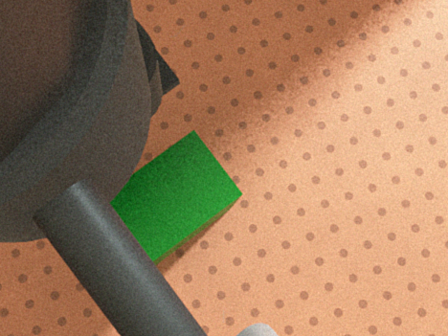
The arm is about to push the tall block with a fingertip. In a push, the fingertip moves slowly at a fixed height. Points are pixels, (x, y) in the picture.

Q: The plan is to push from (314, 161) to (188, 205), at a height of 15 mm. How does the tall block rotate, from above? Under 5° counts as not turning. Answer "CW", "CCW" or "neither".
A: neither
